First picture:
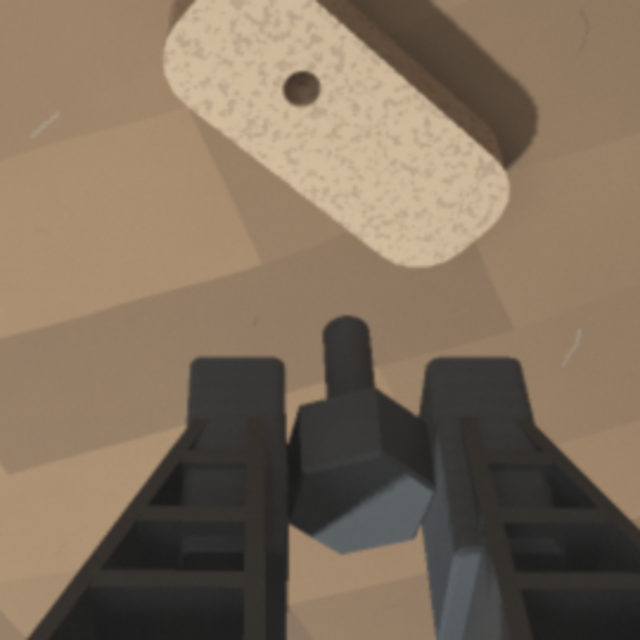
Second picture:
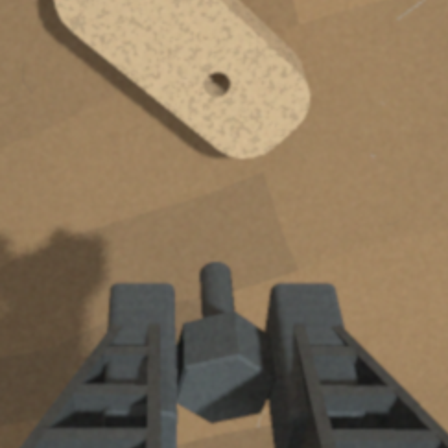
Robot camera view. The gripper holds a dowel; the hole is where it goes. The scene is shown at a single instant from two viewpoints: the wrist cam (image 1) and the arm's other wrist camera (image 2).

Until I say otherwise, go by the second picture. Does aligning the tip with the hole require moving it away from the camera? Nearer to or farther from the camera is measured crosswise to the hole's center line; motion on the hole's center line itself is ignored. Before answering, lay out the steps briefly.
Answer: The second picture: tip at (215, 274), hole at (217, 85)
The first picture: tip at (346, 334), hole at (302, 89)
Let g be the gap along the axis, d the offset away from the second picture's camera, and s the offset to the right in the second picture
s ≈ -4.1 mm
In the second picture it looks 33.4 mm out along the axis: 0.46 g + 0.89 d + 0.02 s = 33.4
In the first picture it looks 30.0 mm out along the axis: 0.48 g - 0.88 d + 0.05 s = 30.0
Solving: g = 67.7 mm, d = 2.6 mm
Final answer: no

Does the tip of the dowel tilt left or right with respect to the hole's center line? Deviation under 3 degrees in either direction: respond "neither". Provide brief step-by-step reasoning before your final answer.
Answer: Tip at (215, 274)
20 mm back along its center line: (221, 350)
If it were straight, that would be at (221, 350)
The difference has a component of 0.0 px left
At about 5.91 px/mm, that's 0.0 / 5.91 = 0.0 mm
Its rear end leans asin(0.0 / 20) = 0° that way
Final answer: neither
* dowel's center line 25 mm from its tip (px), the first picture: (357, 478)
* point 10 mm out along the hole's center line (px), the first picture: (303, 119)
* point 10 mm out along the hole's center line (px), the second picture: (219, 105)
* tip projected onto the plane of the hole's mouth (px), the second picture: (201, 96)
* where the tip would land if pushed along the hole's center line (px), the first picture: (325, 73)
